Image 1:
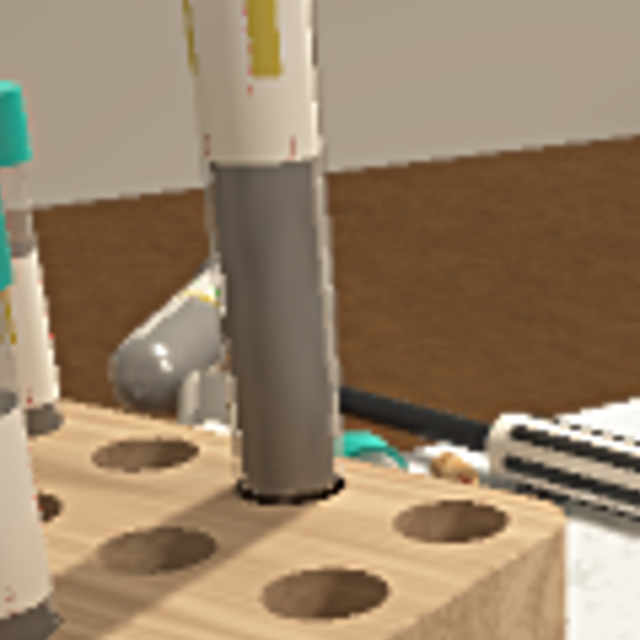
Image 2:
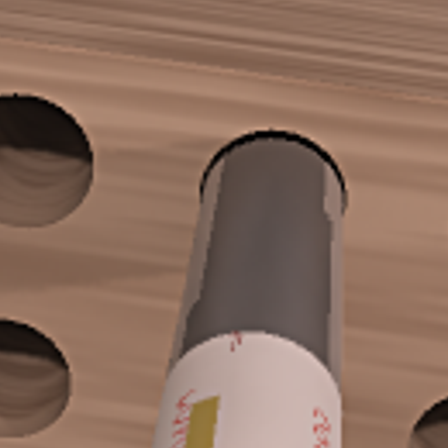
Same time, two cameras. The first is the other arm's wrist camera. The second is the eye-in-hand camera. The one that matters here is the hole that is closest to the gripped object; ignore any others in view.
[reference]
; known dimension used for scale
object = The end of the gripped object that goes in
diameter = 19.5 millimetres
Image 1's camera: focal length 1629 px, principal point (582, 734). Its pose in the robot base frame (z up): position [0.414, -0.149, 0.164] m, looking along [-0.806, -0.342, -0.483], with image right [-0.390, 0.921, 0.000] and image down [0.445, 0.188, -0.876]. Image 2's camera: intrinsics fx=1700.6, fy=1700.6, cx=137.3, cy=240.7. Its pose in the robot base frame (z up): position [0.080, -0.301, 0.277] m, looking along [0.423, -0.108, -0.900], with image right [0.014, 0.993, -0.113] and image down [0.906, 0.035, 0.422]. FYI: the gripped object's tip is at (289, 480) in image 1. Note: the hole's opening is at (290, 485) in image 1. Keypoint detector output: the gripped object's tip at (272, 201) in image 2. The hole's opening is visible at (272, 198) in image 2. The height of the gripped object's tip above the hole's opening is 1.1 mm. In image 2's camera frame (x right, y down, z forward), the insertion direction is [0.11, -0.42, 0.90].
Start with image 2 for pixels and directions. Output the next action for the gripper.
It's lined up and straight, so guide it straight in.
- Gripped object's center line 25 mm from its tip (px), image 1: (277, 344)
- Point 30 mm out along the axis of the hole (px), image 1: (275, 322)
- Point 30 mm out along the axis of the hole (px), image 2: (262, 295)
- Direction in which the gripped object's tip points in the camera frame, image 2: [0.11, -0.42, 0.90]
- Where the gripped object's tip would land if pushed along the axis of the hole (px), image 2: (273, 198)
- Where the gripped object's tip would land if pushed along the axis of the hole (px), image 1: (290, 486)
